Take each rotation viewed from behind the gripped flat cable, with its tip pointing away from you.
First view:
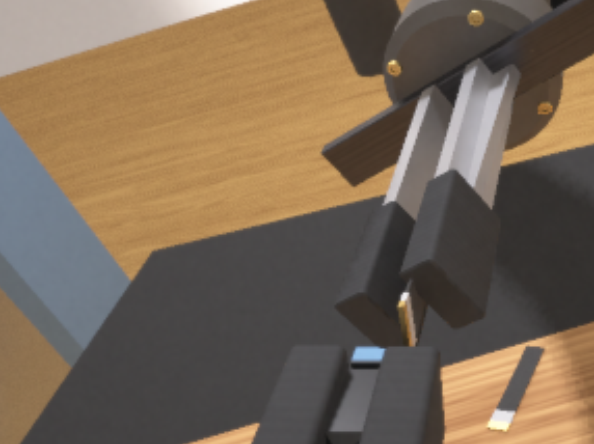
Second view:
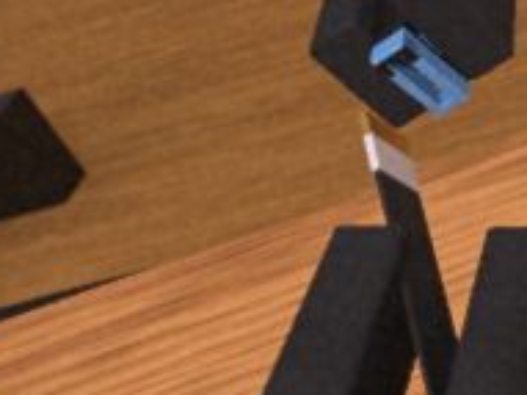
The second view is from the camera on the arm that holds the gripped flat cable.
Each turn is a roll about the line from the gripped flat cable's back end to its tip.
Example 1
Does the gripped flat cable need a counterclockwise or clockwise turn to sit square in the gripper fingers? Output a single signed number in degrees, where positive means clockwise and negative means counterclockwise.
22

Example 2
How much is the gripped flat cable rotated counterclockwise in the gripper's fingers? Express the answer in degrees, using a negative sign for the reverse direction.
22
